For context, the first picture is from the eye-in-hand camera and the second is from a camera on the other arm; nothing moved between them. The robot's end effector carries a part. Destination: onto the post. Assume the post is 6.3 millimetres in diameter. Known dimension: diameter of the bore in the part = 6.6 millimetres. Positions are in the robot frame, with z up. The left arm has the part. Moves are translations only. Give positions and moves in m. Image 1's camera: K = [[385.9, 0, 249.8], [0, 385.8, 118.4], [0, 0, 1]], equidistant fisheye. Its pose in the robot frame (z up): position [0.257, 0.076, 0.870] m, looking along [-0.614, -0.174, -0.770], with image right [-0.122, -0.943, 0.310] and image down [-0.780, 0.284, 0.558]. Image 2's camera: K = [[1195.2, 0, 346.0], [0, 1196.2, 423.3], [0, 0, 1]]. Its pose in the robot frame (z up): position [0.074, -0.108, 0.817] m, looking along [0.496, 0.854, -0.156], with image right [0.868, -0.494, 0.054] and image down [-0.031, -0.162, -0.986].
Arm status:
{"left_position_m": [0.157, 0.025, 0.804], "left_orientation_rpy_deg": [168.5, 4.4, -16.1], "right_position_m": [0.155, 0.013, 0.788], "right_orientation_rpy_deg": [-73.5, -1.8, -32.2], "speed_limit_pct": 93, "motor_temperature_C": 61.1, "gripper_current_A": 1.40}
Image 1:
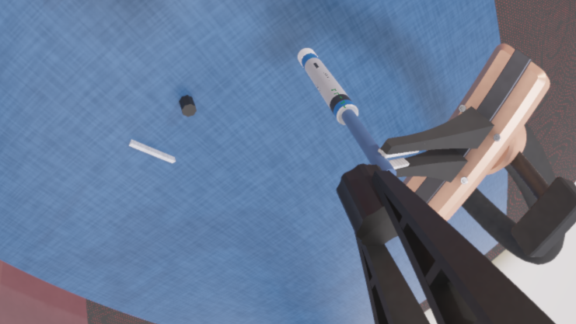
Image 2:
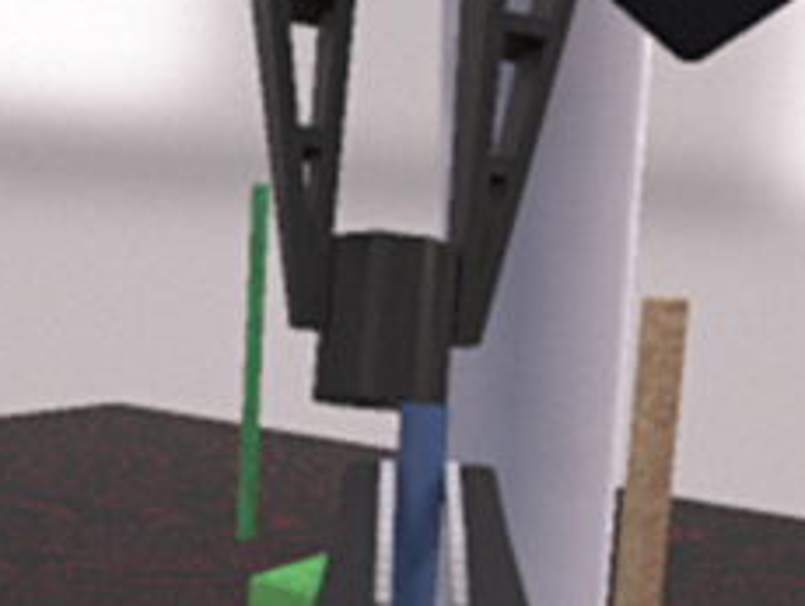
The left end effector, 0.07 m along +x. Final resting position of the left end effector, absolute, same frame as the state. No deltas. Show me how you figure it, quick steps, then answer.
Now at [0.157, 0.025, 0.804]
Move by [0.070, 0.000, 0.000]
x: 0.157 + 0.070 = 0.227
y: 0.025 + 0.000 = 0.025
z: 0.804 + 0.000 = 0.804
So: [0.227, 0.025, 0.804]
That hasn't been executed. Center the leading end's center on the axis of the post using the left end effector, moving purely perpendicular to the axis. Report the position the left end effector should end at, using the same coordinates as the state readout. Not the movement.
[0.157, 0.014, 0.806]
